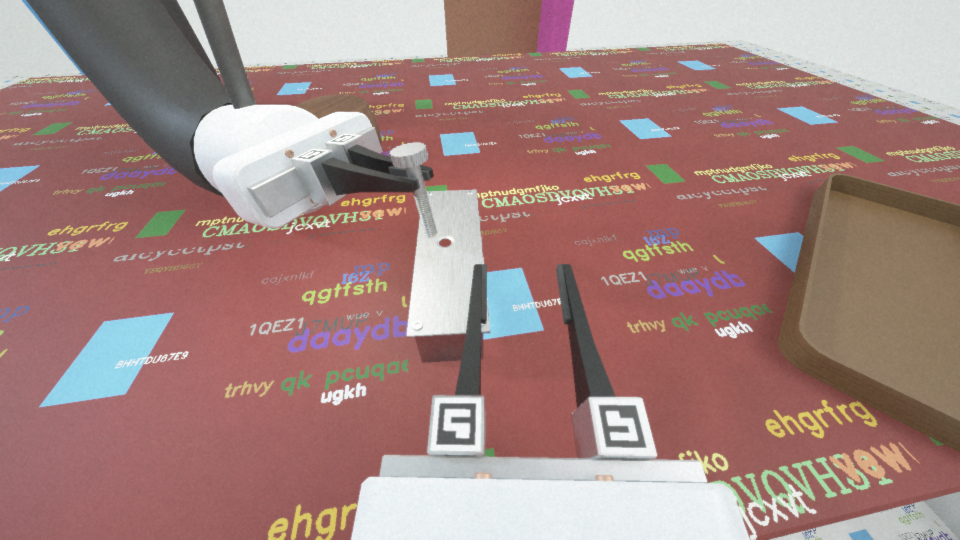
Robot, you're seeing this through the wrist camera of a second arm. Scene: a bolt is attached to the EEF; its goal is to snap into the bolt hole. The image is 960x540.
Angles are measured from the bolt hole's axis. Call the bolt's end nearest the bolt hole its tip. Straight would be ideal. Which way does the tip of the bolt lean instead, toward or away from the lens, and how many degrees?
Toward the lens, 7°
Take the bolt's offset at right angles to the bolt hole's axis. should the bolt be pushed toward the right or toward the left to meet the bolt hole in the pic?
toward the right
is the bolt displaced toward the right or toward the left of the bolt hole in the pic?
toward the left
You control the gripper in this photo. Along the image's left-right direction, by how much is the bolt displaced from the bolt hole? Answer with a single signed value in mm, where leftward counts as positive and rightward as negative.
+8.1 mm
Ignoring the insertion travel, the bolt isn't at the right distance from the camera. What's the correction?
Move it farther from the camera.
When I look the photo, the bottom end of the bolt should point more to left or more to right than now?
left
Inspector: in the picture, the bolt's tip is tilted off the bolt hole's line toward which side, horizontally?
Right
